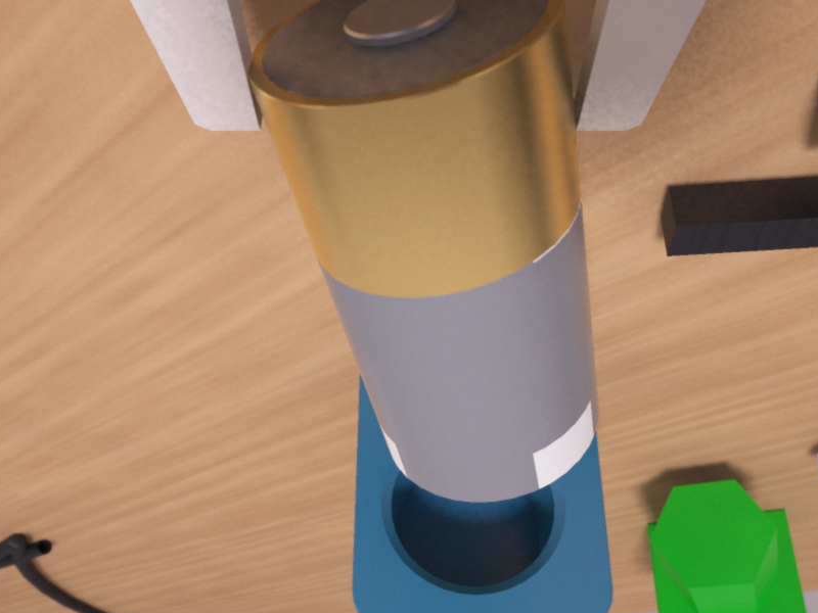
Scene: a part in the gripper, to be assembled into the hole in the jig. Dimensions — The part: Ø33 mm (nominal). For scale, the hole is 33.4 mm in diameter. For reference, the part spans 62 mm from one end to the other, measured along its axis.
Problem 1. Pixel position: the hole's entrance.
(473, 501)
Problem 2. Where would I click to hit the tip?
(490, 416)
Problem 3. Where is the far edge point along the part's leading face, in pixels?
(511, 342)
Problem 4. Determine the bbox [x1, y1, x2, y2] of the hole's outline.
[391, 426, 555, 583]
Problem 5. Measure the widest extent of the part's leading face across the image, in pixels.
213
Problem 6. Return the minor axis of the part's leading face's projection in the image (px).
158
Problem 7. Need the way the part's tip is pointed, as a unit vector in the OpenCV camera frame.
[0.21, 0.68, 0.70]
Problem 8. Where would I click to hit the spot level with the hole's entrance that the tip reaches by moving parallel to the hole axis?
(473, 501)
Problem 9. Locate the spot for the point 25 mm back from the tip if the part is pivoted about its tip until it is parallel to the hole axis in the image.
(506, 335)
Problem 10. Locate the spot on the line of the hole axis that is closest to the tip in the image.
(490, 416)
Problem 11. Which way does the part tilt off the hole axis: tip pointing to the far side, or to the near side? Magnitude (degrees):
15° to the near side
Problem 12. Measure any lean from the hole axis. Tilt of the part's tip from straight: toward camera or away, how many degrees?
Toward, 15°
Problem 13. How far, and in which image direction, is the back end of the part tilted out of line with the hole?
16° to the left
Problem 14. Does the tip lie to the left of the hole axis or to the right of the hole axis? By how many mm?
0.0 mm
